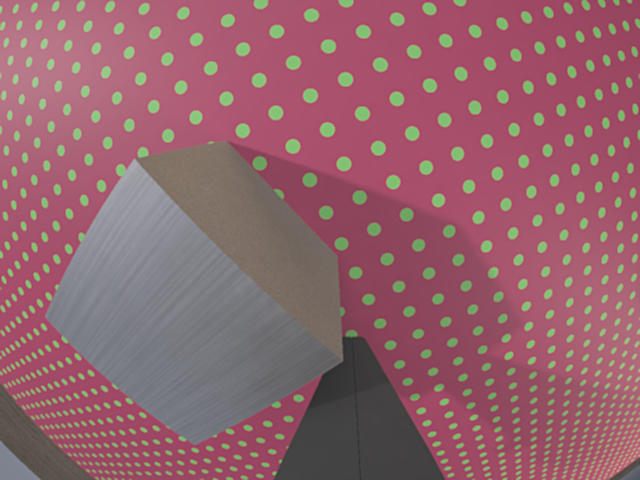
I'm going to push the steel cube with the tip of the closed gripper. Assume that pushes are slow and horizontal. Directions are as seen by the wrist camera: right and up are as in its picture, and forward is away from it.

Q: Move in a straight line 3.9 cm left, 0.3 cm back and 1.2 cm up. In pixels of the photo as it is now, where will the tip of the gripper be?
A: (244, 311)

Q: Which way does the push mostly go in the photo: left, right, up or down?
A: left

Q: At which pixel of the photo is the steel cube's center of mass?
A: (203, 285)

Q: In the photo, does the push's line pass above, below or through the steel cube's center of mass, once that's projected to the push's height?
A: Below it

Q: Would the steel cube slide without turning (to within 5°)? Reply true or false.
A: false

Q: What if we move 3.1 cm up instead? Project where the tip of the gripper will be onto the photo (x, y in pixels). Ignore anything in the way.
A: (352, 259)

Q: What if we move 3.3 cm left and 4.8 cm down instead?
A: (267, 444)

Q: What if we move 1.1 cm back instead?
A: (353, 351)
